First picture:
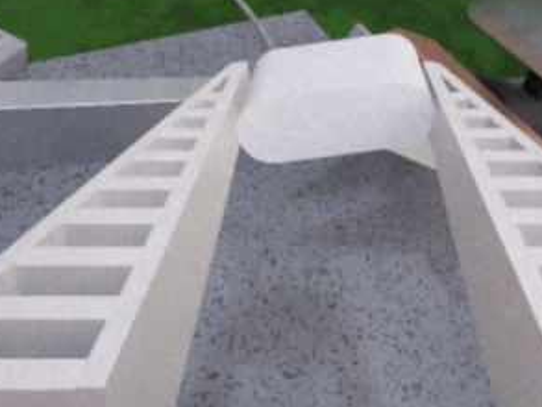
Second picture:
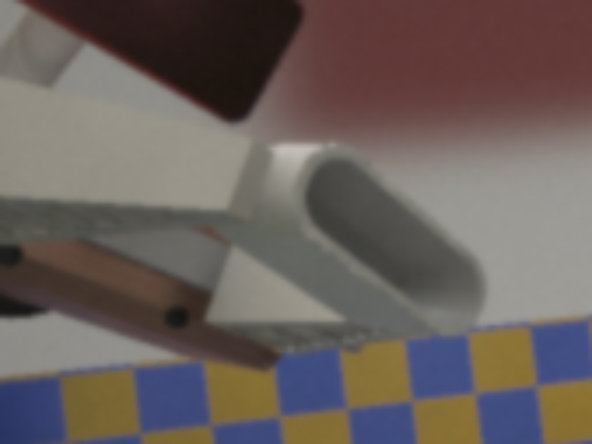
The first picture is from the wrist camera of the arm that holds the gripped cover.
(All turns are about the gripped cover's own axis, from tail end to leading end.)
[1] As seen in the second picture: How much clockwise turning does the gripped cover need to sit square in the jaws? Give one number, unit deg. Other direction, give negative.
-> -9

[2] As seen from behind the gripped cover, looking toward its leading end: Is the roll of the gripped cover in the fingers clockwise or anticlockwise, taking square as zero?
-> anticlockwise

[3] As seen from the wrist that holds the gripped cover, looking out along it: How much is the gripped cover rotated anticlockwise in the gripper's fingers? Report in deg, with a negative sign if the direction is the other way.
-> 9

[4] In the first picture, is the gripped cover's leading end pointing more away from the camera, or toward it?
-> away
